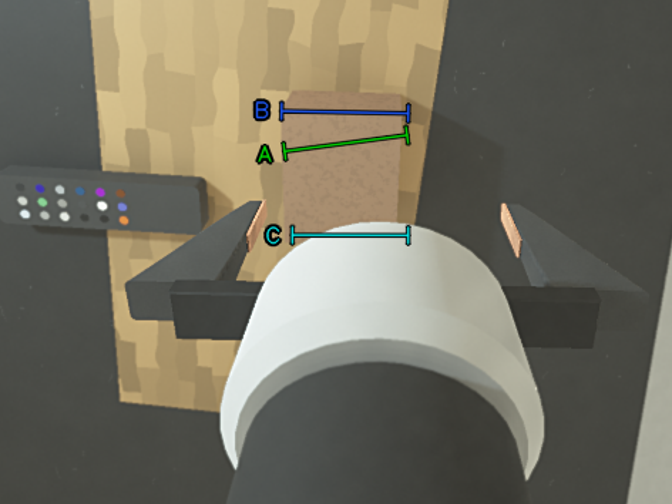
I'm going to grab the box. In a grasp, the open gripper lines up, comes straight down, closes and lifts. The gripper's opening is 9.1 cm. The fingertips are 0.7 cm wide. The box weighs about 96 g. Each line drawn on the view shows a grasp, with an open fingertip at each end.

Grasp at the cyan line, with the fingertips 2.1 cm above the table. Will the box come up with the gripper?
No.
